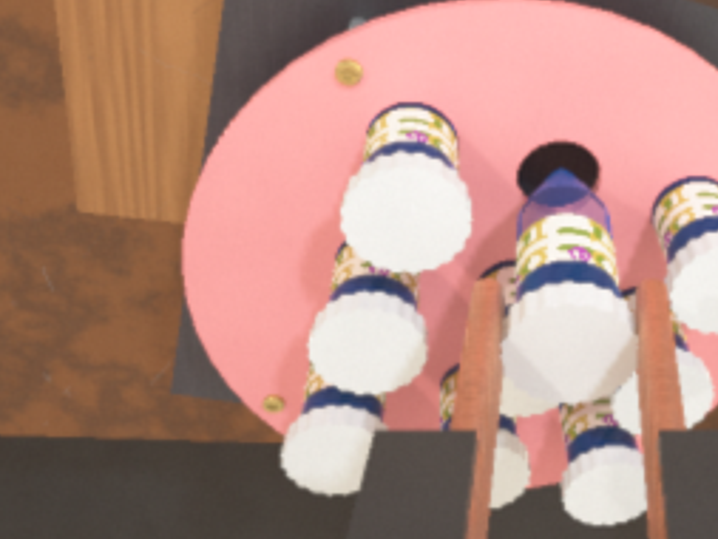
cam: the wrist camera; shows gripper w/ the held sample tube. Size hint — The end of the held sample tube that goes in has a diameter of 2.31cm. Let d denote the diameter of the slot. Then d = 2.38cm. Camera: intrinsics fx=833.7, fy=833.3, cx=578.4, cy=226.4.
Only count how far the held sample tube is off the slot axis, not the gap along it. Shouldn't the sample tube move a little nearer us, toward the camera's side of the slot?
No

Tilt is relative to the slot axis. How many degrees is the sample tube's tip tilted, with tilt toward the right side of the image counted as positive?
5.1°
